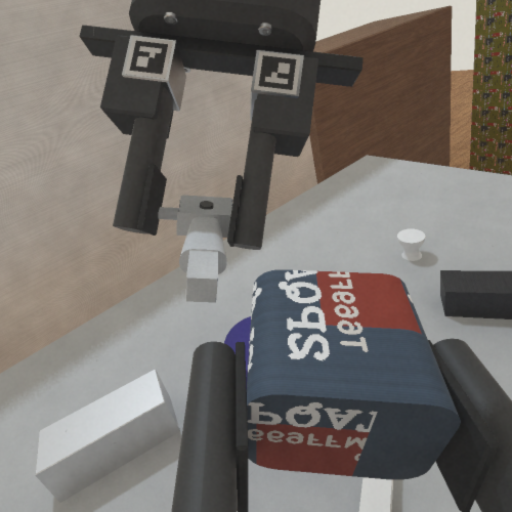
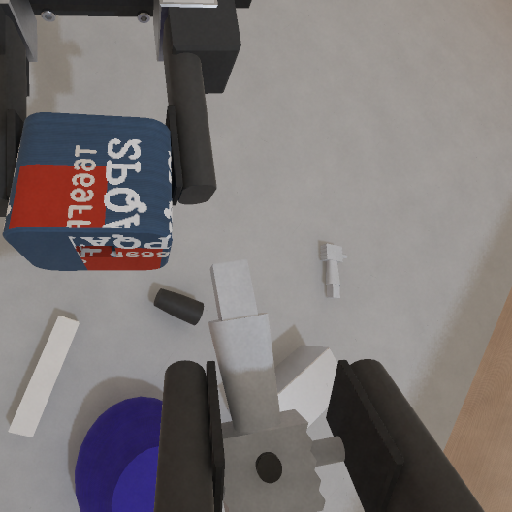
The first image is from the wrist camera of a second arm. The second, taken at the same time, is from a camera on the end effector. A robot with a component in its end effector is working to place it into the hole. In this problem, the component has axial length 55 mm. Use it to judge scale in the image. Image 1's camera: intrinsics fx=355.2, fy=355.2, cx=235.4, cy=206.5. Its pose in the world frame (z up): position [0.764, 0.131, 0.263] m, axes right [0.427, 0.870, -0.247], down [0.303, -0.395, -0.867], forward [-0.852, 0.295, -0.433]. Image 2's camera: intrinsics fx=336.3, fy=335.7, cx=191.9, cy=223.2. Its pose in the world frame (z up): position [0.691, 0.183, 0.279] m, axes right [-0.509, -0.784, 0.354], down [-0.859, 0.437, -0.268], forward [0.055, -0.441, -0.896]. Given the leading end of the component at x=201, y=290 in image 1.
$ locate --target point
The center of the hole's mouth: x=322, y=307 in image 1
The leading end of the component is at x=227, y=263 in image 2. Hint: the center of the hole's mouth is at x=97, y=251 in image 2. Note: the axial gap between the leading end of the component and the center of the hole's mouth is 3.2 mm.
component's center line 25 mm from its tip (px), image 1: x=204, y=243
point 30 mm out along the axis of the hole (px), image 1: x=312, y=235
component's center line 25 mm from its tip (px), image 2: x=246, y=365
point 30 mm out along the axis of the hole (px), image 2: x=87, y=384
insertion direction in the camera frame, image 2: [-0.04, -0.92, 0.39]
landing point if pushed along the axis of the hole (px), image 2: x=226, y=251
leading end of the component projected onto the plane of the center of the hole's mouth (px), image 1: x=199, y=299

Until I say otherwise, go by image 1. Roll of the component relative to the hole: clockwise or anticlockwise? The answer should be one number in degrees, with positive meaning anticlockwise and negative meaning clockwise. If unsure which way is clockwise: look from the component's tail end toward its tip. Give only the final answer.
7

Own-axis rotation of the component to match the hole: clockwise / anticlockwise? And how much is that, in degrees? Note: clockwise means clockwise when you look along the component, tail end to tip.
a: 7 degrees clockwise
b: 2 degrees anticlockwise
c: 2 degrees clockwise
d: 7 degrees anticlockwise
a

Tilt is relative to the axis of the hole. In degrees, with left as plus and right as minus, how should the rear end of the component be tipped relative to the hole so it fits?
-8°

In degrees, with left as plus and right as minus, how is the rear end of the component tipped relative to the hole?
+8°

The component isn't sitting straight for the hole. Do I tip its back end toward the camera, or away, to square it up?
Toward

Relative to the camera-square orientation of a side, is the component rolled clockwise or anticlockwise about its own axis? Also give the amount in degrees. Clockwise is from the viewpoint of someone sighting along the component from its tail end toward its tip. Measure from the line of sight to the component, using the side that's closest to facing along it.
0 degrees
